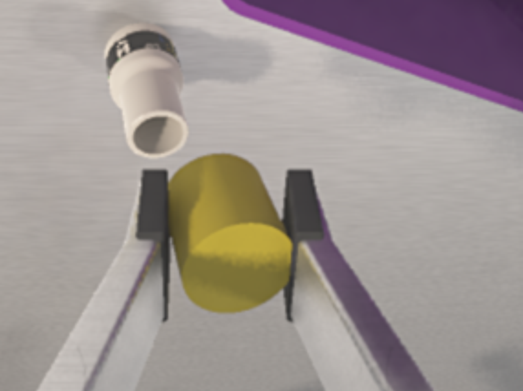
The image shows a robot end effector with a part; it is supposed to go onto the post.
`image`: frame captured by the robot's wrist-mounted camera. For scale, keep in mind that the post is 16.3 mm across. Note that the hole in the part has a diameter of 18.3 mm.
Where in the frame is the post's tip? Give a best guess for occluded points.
[158, 135]
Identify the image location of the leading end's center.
[213, 194]
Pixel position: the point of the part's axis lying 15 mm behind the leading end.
[229, 242]
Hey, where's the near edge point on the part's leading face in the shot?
[203, 154]
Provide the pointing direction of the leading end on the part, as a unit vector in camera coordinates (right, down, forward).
[-0.20, -0.43, 0.88]
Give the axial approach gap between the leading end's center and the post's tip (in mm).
33.5
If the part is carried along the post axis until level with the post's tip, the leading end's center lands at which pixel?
[185, 97]
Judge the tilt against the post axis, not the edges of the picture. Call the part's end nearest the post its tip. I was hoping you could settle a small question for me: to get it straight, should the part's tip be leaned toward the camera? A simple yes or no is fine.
Yes
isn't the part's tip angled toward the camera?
no
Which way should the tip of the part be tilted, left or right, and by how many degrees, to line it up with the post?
Right, 2 degrees
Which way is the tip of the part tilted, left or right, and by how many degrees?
Left, 2 degrees
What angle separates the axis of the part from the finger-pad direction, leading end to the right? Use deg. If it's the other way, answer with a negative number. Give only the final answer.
-12
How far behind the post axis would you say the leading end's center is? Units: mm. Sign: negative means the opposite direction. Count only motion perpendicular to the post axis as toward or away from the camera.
-10.4
